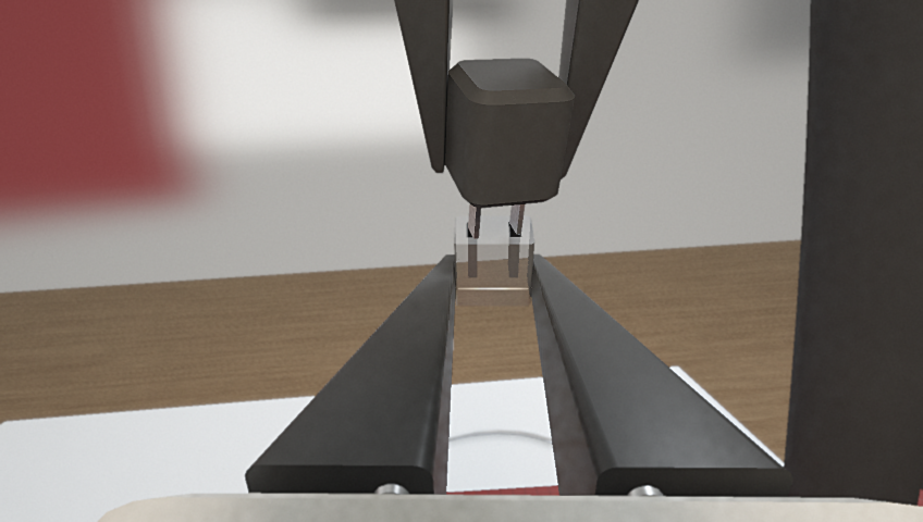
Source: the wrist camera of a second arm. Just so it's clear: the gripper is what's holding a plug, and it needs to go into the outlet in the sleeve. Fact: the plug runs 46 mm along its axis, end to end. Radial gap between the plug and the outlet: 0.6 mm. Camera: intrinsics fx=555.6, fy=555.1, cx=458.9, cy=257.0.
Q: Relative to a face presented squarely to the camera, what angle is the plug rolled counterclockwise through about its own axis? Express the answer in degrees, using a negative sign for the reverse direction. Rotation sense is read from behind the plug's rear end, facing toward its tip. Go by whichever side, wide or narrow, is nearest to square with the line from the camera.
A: 21
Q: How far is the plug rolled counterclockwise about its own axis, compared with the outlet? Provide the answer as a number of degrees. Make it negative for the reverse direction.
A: 16
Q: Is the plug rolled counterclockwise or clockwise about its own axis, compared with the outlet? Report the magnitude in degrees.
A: counterclockwise, 16°
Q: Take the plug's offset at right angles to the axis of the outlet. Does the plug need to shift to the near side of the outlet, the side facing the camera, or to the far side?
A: far
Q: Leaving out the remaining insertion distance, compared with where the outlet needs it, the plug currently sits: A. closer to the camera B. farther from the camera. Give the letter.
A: A
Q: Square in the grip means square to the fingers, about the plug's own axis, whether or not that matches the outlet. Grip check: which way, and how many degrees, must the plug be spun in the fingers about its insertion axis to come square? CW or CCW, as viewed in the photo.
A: CW 17°
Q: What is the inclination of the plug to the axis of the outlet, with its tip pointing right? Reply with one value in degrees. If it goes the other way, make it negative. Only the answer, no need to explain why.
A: -4
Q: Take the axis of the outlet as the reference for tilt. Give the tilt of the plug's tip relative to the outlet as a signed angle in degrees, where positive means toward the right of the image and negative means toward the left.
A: -4°
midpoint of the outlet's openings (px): [493, 229]
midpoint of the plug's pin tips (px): [494, 231]
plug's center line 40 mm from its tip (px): [507, 95]
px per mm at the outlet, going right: 3.3
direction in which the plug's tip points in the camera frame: [-0.05, 0.81, 0.58]
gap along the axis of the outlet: 3.1 mm
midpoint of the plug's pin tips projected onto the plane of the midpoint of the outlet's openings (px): [494, 240]
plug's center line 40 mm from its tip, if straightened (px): [497, 95]
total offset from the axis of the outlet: 5.9 mm
